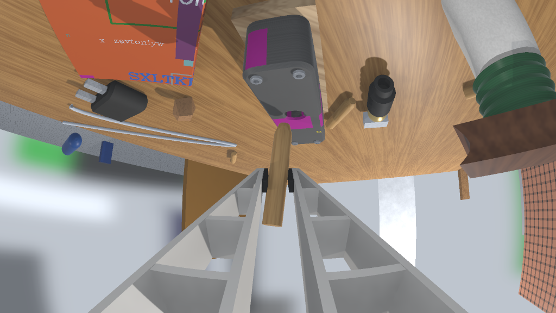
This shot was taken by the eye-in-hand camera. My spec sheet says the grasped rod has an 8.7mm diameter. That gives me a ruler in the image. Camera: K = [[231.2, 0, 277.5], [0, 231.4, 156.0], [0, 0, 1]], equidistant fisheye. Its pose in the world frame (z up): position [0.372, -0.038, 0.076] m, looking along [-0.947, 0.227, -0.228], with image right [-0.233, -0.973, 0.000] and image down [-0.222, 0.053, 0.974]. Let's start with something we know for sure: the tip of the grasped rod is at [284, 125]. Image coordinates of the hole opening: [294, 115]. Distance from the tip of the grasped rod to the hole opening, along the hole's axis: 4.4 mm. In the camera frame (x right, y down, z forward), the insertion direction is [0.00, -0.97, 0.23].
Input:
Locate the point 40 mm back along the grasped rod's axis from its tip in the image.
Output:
[274, 205]

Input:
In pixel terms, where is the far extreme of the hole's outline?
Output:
[294, 119]

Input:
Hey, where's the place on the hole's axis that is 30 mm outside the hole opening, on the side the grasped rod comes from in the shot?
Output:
[295, 175]

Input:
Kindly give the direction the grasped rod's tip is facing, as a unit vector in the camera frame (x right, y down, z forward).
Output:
[0.12, -0.92, 0.37]

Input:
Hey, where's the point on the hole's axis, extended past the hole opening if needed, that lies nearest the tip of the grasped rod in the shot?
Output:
[294, 123]

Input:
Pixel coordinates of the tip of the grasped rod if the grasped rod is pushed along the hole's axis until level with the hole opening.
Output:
[284, 117]

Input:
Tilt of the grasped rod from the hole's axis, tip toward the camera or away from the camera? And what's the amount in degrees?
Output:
Away, 9 degrees

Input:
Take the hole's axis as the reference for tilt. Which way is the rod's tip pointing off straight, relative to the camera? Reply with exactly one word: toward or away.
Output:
away

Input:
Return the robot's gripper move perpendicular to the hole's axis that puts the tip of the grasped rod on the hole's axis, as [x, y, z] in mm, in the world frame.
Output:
[0.8, -5.3, 0.0]

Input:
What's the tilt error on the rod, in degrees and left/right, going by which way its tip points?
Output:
6° right

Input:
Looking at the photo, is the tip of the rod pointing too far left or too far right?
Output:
It's pointing too far right.

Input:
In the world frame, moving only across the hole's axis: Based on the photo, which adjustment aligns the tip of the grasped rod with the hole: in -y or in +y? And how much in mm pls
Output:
-y, 5.3 mm

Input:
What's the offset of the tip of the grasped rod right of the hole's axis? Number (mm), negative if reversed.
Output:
-5.1

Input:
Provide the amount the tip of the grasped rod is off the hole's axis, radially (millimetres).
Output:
5.4 mm
